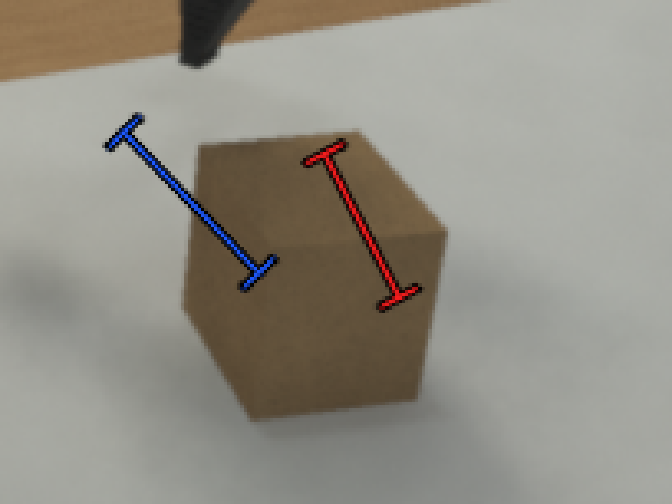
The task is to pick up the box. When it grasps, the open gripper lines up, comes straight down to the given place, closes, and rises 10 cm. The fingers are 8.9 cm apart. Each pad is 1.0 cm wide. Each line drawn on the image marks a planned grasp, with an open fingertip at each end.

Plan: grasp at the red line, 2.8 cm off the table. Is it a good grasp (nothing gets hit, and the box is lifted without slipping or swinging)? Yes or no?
No
